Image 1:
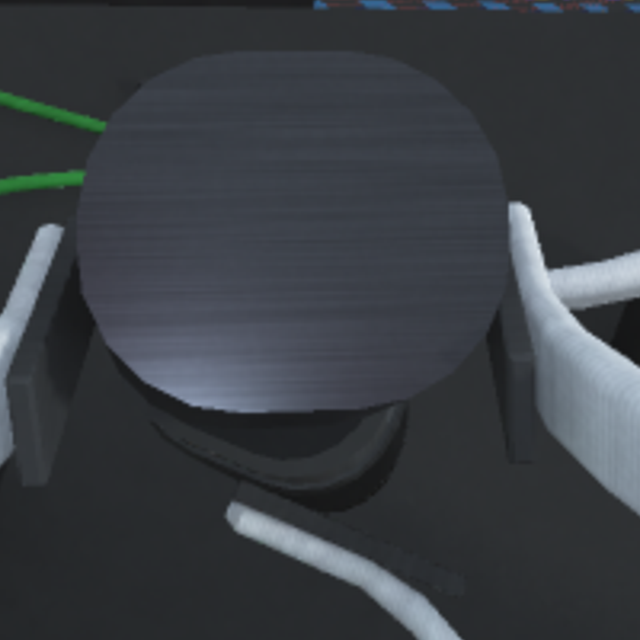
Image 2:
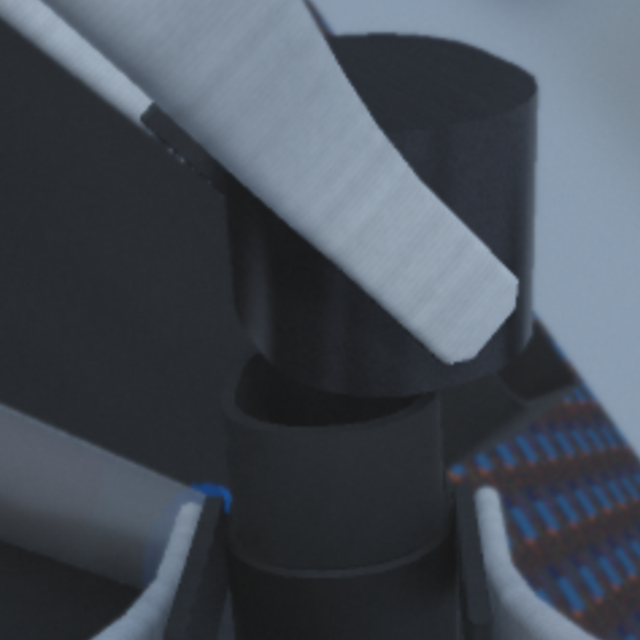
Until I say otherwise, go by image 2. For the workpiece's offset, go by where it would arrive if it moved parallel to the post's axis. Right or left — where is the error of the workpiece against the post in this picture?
Right
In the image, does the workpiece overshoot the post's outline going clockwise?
No.
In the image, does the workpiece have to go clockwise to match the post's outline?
Yes.
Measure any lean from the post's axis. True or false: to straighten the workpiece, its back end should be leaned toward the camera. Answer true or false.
false
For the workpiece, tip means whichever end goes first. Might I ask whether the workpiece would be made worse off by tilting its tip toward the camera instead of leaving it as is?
No
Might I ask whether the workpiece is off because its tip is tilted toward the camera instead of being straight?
No
